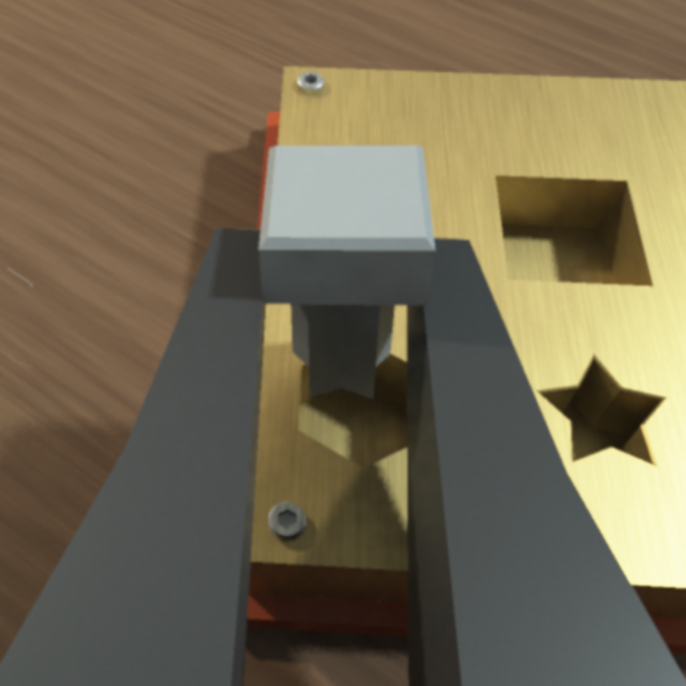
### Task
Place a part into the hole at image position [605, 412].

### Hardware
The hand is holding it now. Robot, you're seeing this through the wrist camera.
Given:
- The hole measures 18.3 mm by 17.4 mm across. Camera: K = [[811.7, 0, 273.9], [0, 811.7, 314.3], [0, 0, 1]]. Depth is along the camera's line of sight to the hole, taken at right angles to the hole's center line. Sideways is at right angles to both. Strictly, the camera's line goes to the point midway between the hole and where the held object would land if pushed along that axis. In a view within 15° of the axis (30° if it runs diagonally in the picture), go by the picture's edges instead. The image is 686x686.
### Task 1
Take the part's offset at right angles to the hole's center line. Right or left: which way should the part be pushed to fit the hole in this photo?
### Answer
It should be pushed to the right.
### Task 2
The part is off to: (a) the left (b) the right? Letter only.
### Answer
a
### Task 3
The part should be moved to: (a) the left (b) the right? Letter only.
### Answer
b
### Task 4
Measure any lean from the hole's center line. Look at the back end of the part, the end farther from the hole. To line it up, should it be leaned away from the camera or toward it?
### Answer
Toward it
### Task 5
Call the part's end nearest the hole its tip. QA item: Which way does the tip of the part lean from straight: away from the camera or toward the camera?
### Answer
The tip leans 8° toward the camera.
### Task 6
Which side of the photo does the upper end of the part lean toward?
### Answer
The left.
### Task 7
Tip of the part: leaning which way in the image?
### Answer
Right
